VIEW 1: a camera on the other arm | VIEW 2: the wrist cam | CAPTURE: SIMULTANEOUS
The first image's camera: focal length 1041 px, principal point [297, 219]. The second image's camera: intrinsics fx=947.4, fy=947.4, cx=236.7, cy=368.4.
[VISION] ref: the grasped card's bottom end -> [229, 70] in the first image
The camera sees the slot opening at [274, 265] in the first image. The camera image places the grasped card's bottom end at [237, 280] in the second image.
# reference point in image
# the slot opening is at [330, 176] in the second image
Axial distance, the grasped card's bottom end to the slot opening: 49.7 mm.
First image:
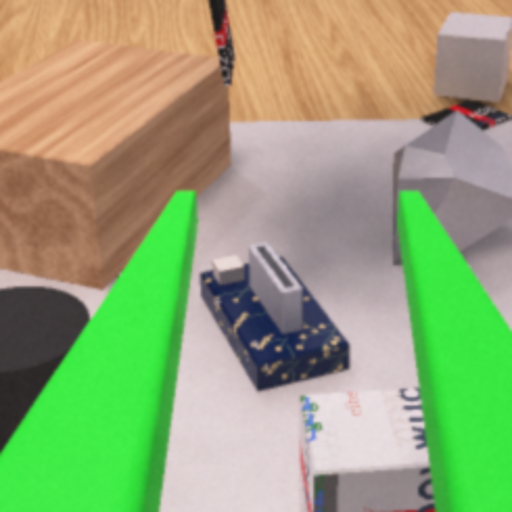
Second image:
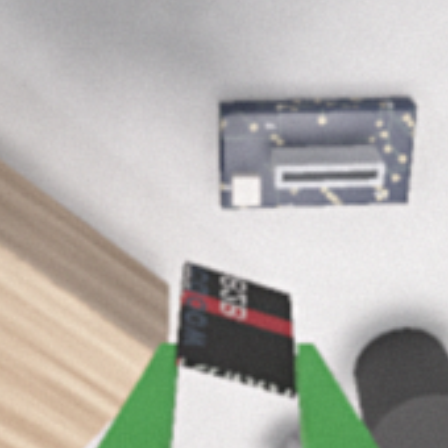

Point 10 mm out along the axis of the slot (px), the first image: [274, 234]
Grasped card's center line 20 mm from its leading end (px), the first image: [217, 1]
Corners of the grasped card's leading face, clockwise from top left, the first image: [228, 57], [235, 56], [231, 85], [223, 86]
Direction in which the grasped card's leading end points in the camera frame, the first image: [0.14, 0.88, 0.46]
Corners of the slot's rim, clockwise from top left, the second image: [282, 172], [378, 170], [377, 180], [282, 182]
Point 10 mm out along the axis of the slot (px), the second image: [335, 191]
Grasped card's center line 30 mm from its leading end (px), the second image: [237, 372]
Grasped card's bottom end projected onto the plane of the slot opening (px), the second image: [226, 190]
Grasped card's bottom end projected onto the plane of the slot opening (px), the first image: [234, 226]
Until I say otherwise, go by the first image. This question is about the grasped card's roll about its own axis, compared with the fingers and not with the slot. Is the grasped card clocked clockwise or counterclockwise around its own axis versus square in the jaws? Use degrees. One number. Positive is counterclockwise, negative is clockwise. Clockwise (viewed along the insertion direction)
-20.9
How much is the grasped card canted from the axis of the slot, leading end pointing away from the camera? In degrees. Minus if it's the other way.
-0.7
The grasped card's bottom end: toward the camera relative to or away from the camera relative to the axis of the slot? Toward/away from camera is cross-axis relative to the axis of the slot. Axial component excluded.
Away
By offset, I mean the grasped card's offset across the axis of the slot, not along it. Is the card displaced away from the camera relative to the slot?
Yes
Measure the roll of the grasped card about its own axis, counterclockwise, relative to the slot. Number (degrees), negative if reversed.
-21.2
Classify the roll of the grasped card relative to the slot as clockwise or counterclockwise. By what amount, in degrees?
Clockwise, 21.2°
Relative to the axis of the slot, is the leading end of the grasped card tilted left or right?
Right
